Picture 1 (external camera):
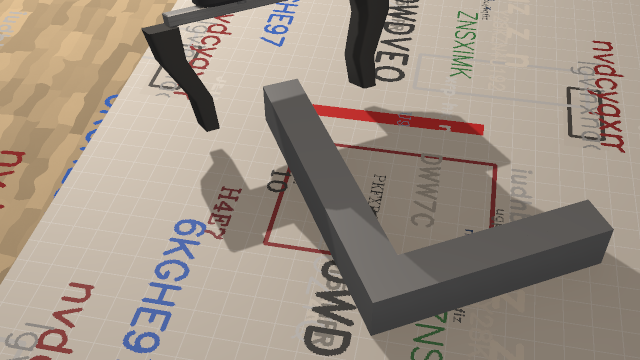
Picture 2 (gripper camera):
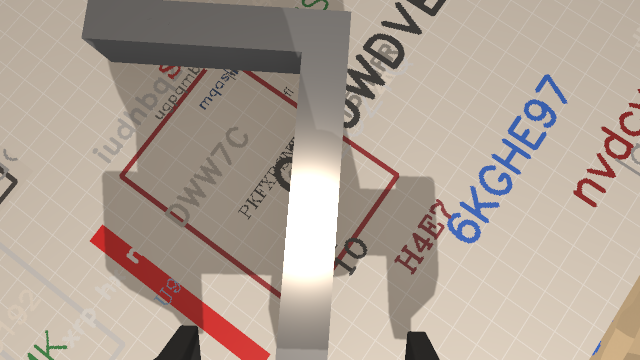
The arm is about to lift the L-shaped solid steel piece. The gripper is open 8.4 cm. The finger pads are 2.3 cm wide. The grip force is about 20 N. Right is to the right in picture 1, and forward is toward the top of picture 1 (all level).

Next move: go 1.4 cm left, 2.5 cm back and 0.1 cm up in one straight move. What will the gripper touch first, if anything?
Nothing
